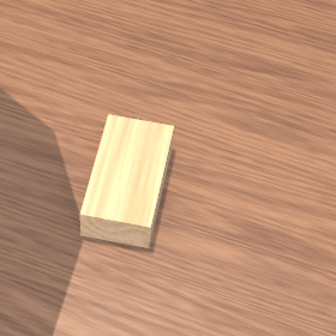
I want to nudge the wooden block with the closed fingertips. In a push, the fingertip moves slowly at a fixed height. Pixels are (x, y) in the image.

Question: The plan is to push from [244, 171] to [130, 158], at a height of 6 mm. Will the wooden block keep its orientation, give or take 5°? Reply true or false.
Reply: false
